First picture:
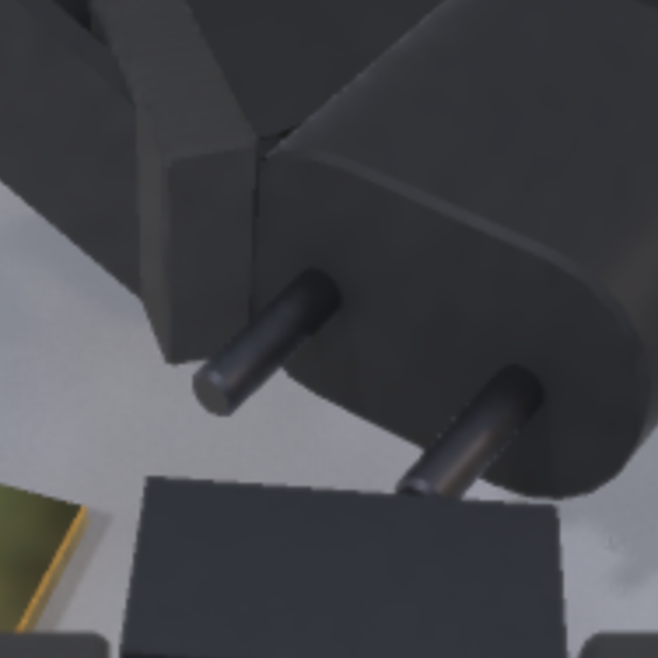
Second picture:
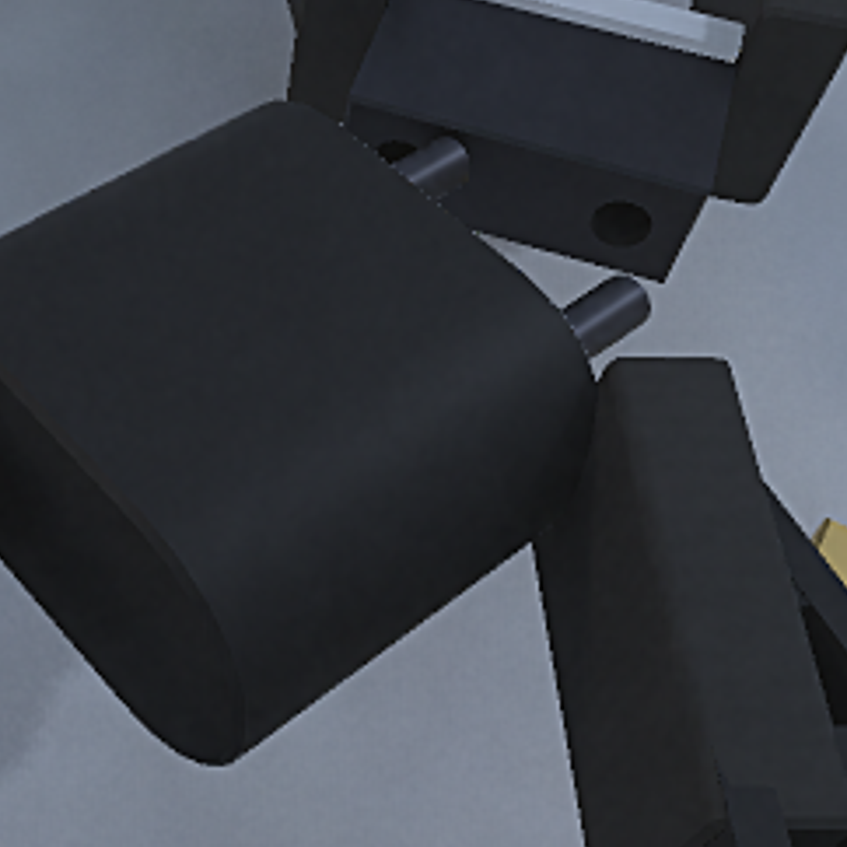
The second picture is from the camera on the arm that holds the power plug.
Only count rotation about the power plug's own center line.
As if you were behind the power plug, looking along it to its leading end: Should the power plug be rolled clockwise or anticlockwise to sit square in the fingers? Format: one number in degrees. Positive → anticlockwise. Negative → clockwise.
2

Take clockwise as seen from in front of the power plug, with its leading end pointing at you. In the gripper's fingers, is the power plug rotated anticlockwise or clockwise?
Anticlockwise
